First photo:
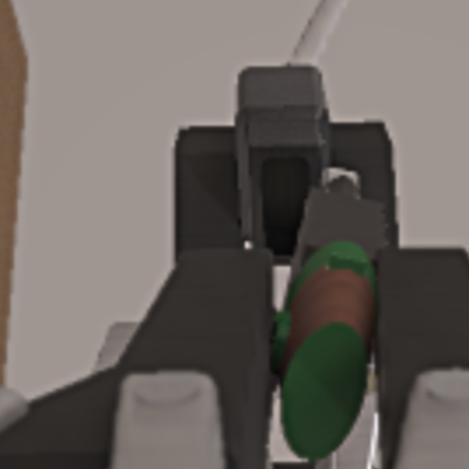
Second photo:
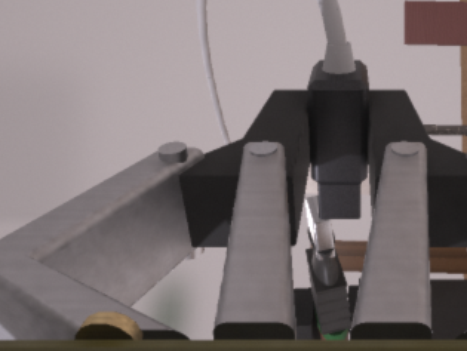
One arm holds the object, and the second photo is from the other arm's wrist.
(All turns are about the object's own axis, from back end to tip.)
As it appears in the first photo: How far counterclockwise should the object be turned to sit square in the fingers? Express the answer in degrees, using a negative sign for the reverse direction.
14

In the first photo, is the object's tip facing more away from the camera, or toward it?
Away
